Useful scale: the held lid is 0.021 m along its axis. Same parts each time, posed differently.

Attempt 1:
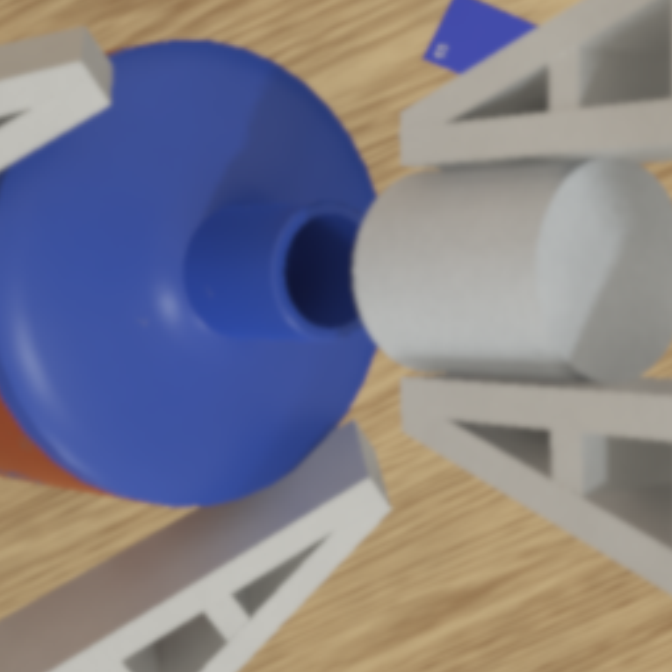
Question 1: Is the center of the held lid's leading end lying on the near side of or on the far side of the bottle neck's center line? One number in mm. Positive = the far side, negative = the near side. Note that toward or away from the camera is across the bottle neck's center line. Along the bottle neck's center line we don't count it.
2.4

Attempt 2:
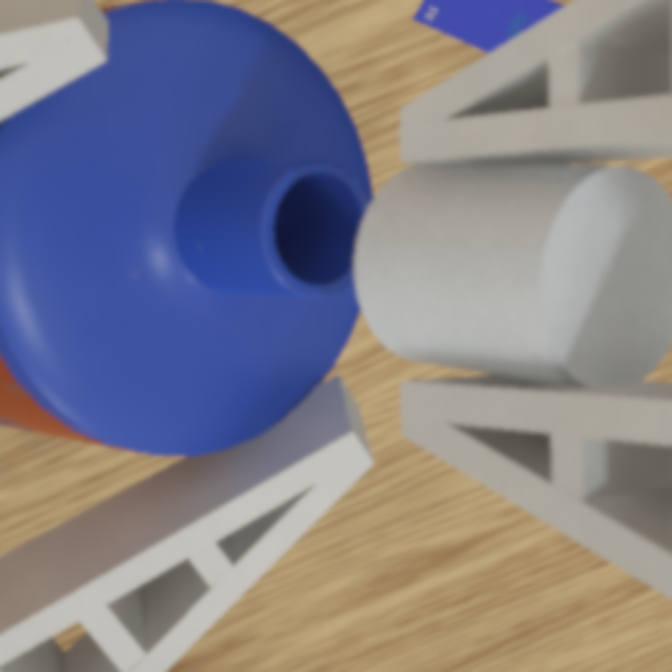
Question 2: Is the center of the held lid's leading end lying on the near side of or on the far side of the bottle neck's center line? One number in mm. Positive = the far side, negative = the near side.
1.1

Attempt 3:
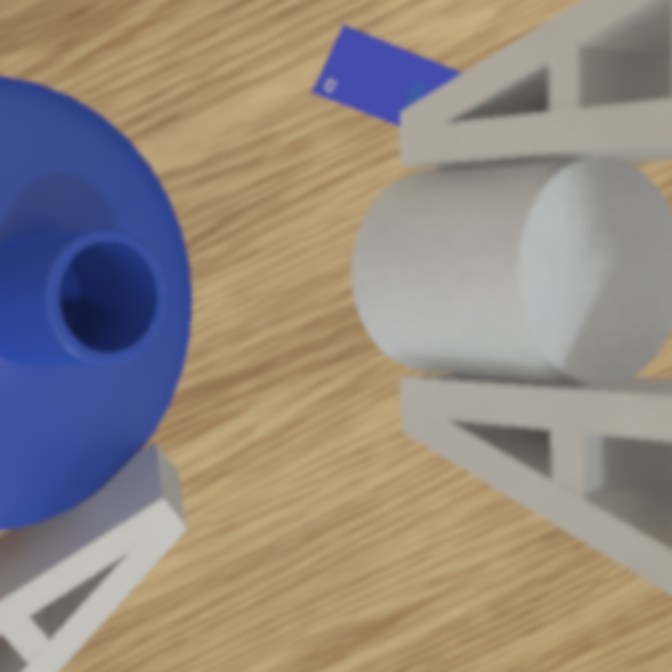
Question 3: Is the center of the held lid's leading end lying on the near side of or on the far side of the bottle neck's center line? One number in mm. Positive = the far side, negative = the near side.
12.9

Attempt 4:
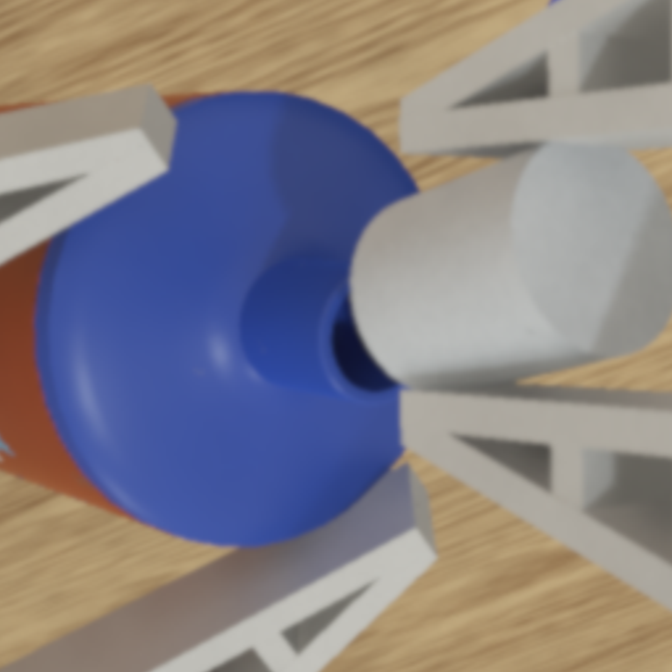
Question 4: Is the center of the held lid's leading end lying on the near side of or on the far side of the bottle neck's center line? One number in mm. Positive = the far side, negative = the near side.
-1.7
